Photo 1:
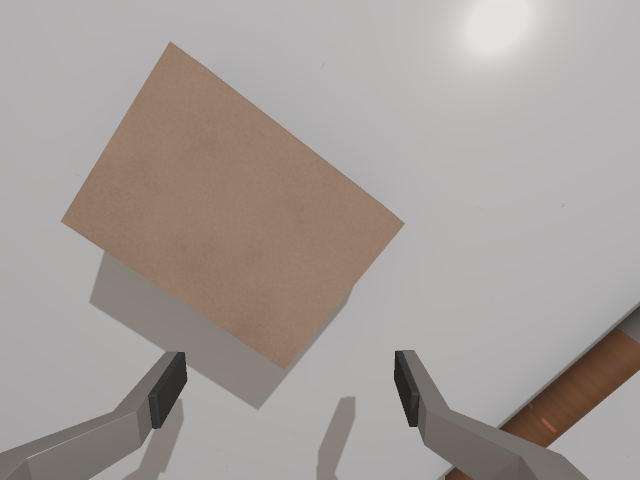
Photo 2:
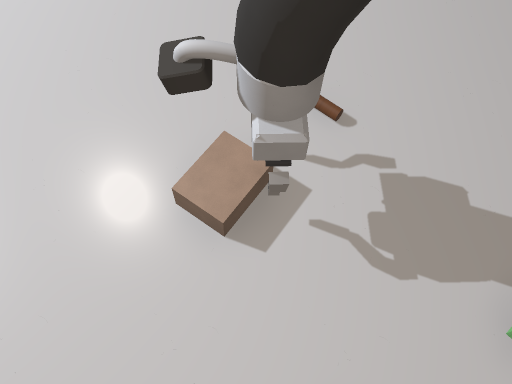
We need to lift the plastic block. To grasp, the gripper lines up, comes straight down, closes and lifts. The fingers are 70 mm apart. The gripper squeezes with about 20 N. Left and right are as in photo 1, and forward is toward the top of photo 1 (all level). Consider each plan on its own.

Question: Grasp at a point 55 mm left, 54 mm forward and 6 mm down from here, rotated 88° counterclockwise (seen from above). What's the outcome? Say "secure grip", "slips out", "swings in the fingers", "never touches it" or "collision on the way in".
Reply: slips out

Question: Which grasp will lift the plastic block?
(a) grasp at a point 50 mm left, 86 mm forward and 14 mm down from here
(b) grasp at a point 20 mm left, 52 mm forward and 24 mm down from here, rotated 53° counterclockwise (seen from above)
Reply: (b)

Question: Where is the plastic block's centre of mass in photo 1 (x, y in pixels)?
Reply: (243, 213)

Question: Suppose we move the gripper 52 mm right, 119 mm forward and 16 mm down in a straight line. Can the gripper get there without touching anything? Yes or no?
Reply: No
